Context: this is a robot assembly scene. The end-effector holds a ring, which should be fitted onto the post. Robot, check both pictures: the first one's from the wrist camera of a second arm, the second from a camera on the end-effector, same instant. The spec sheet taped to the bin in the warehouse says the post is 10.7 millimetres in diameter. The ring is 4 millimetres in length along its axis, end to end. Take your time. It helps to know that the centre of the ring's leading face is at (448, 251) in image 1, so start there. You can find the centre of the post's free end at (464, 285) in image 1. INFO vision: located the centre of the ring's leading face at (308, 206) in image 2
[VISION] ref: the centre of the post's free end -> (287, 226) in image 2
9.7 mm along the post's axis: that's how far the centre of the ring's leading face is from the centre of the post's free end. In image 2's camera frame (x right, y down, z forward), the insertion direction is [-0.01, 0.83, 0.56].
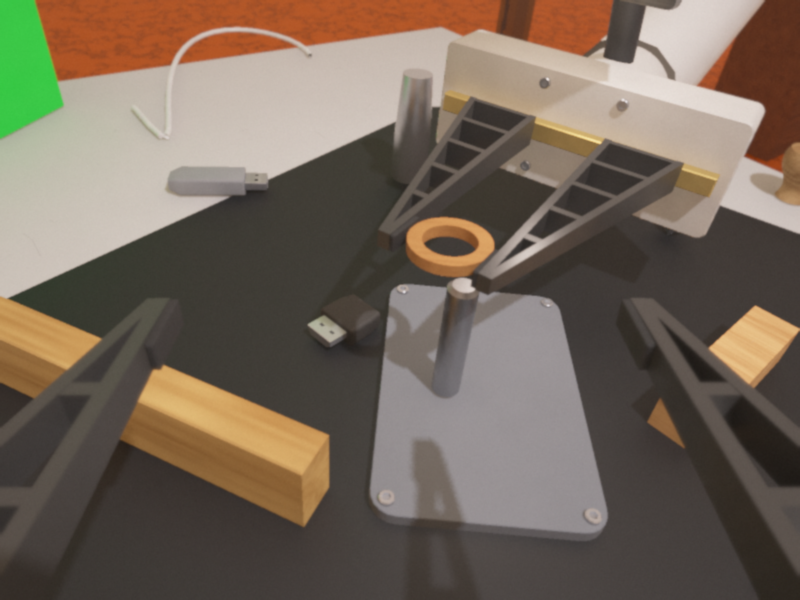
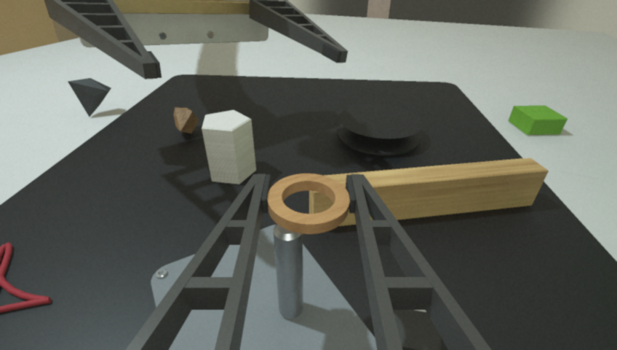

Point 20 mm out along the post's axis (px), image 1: (473, 233)
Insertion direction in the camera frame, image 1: [-0.08, 0.77, 0.63]
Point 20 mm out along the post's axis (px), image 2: (286, 181)
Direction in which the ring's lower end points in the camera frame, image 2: [-0.03, 0.83, 0.56]
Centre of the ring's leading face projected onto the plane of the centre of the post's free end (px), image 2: (308, 227)
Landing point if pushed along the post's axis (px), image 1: (445, 276)

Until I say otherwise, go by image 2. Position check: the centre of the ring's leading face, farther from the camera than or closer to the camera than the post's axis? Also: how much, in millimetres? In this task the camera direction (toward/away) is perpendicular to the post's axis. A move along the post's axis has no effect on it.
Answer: Closer, 1 mm

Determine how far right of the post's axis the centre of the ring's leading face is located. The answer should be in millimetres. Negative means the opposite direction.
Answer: 7

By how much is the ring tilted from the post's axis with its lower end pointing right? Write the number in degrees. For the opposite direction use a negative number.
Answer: -1

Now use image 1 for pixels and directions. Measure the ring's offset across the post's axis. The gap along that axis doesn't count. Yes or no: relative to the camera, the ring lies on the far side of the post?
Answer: Yes

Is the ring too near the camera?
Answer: No
